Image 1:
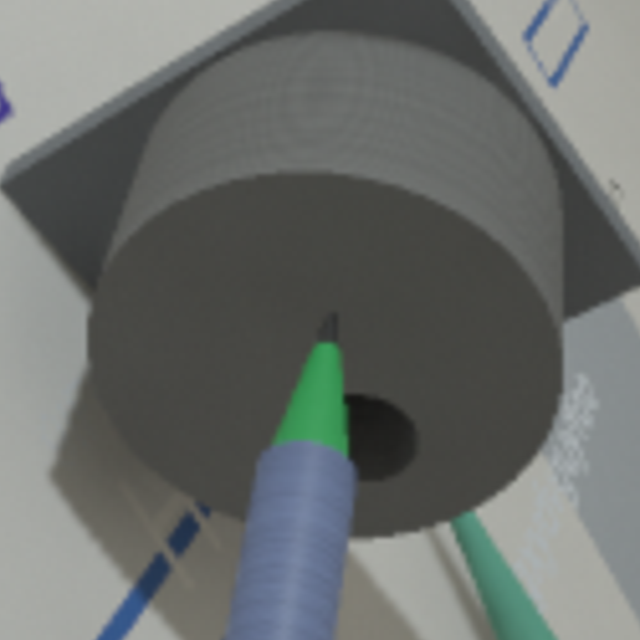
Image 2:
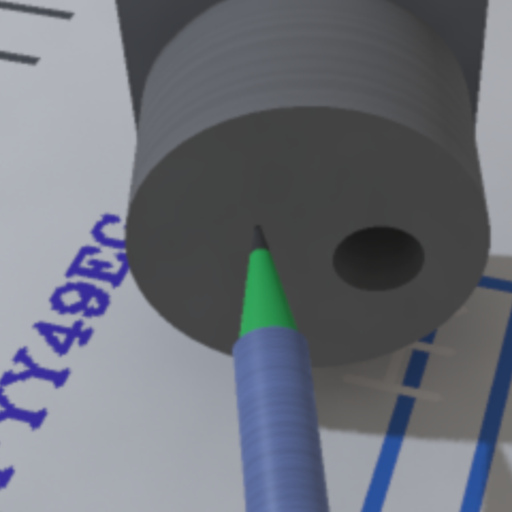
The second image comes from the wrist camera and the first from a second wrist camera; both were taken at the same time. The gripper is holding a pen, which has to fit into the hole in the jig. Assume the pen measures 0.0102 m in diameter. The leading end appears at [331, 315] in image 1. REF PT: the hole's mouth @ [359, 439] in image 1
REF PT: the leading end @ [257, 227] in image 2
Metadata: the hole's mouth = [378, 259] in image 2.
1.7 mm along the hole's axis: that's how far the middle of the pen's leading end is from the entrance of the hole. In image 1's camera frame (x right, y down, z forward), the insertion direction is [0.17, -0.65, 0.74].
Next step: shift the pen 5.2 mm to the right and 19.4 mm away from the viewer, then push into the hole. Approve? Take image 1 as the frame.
Not yet. Swing the pen's rear end 7 deg toward the viewer, pivoting on its leading end. Then make that move, and guide it straight in.
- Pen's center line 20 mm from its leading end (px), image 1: [309, 454]
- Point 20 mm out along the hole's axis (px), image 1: [341, 563]
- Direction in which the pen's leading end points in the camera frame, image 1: [0.17, -0.74, 0.65]
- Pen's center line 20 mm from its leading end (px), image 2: [269, 335]
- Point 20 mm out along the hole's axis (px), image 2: [385, 359]
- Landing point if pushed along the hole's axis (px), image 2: [257, 219]
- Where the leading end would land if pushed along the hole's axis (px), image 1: [333, 305]
